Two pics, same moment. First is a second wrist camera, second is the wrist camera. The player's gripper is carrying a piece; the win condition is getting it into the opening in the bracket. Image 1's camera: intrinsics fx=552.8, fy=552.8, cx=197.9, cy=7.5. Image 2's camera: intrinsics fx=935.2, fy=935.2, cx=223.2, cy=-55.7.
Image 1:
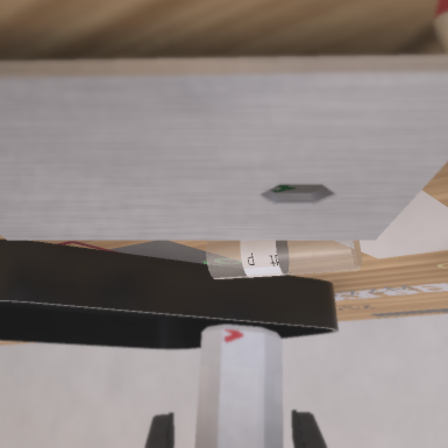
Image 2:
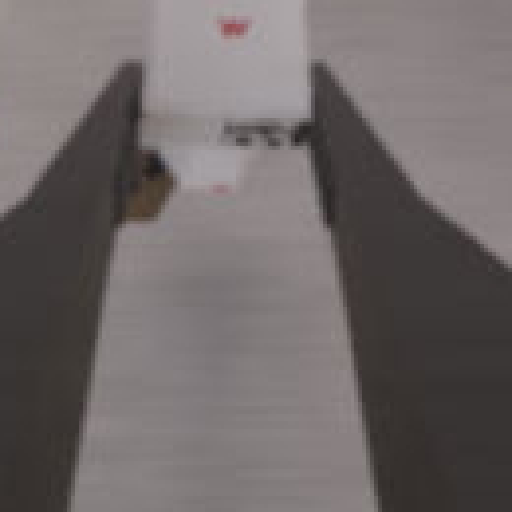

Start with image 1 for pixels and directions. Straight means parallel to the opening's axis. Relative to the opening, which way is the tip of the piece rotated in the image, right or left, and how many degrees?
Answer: Right, 4 degrees

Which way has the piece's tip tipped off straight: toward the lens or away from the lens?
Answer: Away from the lens, by 2°.

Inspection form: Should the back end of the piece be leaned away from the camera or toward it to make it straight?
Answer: The back end should be leaned 2° away from the camera.

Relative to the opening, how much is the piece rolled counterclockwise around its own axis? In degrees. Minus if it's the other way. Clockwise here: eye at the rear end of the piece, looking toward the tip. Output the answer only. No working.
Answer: -1

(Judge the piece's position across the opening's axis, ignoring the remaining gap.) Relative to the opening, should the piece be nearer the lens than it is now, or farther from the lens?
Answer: Farther

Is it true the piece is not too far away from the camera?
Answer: Yes
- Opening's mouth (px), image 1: (297, 195)
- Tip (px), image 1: (242, 329)
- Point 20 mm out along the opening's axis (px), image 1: (307, 302)
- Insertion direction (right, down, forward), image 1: [0.01, -0.82, 0.58]
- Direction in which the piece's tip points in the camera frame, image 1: [0.08, -0.80, 0.59]
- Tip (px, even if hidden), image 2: (208, 152)
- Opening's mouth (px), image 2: (130, 181)
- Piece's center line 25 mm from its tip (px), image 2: (224, 58)
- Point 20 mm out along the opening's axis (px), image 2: (123, 121)
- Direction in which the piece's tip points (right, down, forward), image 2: [-0.09, 0.63, 0.77]
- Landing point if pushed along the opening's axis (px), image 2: (206, 227)
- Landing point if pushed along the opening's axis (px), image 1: (237, 183)
